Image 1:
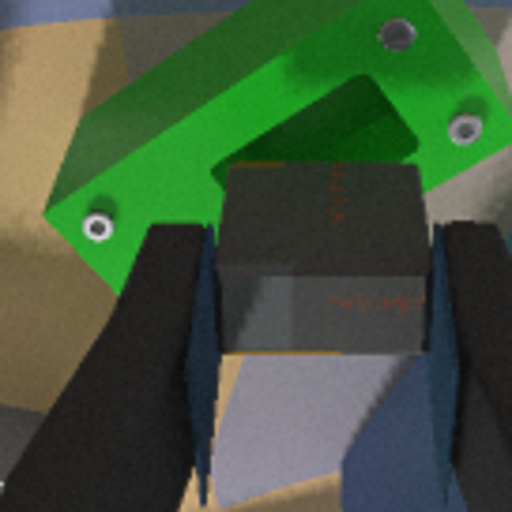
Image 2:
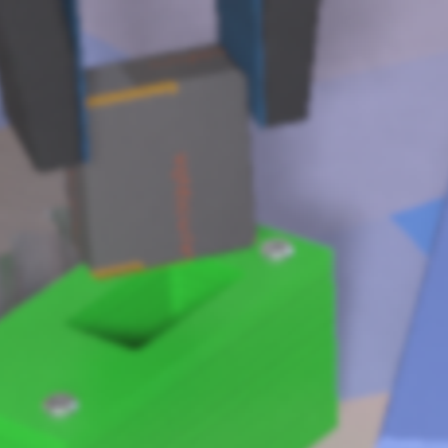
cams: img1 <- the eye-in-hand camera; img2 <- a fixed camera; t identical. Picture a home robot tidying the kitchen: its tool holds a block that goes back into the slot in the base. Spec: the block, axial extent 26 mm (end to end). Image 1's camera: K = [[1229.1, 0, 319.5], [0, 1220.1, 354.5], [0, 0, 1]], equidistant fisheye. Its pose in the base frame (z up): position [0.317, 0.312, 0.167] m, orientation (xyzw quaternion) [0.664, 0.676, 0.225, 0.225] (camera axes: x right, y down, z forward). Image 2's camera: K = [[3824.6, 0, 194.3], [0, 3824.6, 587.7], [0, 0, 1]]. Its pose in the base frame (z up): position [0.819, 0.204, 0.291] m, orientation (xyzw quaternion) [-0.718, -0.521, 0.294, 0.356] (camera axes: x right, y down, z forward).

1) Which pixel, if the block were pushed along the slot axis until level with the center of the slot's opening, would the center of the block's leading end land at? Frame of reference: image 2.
(167, 302)

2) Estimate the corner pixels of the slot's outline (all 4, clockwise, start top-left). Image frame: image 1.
(205, 169), (365, 68), (424, 147), (267, 241)

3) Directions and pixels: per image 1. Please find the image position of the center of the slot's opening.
(314, 158)

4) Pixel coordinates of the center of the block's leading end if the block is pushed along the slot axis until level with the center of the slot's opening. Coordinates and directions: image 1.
(324, 169)

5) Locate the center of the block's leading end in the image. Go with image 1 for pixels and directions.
(324, 201)

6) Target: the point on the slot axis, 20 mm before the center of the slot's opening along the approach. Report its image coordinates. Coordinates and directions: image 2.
(146, 167)

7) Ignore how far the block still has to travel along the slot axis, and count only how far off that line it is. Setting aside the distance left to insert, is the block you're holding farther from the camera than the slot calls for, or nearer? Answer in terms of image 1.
Farther

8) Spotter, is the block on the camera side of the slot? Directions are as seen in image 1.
No

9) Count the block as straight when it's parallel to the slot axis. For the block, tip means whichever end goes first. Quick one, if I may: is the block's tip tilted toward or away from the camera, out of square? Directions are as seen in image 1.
Away

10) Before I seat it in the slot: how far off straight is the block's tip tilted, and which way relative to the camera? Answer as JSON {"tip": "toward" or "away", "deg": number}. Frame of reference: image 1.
{"tip": "away", "deg": 3}

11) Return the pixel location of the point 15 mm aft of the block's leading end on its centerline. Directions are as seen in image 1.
(323, 262)

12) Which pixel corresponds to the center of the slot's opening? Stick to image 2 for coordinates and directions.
(155, 298)

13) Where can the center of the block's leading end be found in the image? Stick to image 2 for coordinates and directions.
(164, 249)

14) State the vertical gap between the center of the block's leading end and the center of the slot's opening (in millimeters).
8

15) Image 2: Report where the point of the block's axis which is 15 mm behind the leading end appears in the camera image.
(156, 147)

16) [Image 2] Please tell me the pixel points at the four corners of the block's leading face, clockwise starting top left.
(78, 249), (228, 218), (251, 249), (98, 280)

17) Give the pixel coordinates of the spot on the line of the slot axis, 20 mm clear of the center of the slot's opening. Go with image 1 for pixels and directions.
(312, 240)

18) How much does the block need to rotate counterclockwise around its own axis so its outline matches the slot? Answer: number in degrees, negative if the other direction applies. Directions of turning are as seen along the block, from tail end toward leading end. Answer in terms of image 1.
35
